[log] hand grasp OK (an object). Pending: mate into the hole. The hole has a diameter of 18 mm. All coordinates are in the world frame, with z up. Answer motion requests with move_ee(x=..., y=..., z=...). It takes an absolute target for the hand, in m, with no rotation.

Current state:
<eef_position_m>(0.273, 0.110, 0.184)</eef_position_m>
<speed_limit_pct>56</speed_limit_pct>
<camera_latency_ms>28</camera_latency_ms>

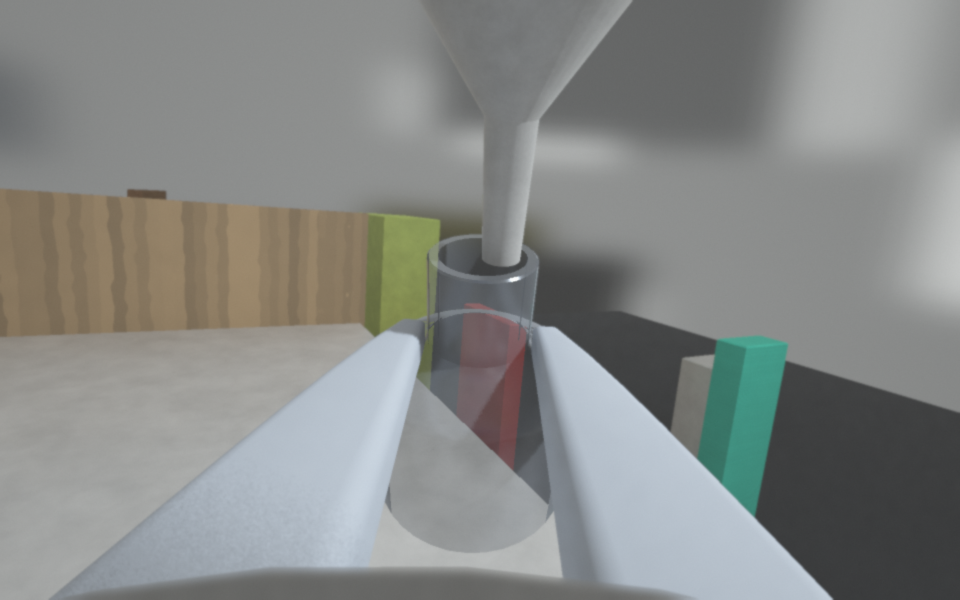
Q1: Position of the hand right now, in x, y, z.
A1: (0.273, 0.110, 0.184)
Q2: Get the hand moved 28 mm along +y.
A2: move_ee(x=0.273, y=0.138, z=0.184)
